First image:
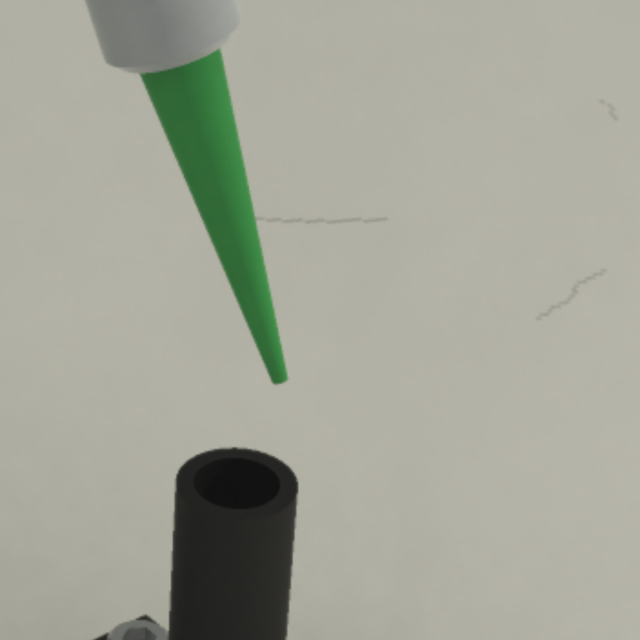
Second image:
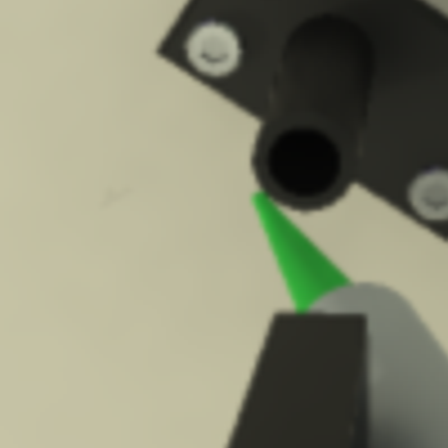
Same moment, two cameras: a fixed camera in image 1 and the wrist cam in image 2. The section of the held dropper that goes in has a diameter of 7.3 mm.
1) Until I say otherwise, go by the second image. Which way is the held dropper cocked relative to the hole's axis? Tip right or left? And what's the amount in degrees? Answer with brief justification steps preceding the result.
Tip at (258, 197)
30 mm back along its center line: (346, 330)
If it were straight, that would be at (223, 320)
The difference has a component of 121.6 px right
At about 11.42 px/mm, that's 121.6 / 11.42 = 10.6 mm
Its back end leans asin(10.6 / 30) = 21° that way, so its tip points left
So: 21° left
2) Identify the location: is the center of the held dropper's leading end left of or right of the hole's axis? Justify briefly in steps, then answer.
Tip at (258, 197), hole at (304, 162)
Gap along the axis ≈ 12.5 mm
Pushed straight in, it lands at (271, 155)
Its miss has a component of 34.0 px left
Scale that way ≈ 9.53 px/mm
Offset = 34.0 / 9.53 = 3.6 mm
So: Left
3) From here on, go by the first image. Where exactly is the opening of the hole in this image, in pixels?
(236, 483)
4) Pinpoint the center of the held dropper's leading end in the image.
(280, 380)
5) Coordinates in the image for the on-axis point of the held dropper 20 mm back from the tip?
(215, 175)
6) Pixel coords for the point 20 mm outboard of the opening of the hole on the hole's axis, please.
(248, 297)
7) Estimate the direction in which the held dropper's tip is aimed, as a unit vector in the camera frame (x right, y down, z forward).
[0.28, 0.86, 0.42]
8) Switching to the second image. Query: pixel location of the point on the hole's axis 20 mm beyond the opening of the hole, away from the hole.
(287, 232)
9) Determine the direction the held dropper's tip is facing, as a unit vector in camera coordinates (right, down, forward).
[-0.33, -0.48, 0.81]
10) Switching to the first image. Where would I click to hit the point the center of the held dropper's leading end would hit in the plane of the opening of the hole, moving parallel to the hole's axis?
(272, 495)
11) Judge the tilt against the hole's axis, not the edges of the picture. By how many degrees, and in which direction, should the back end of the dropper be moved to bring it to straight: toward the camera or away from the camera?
8°, toward the camera
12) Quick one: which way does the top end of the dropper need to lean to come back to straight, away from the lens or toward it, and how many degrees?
Toward the lens, 8°
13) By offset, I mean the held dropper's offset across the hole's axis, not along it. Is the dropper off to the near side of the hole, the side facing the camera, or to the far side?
near
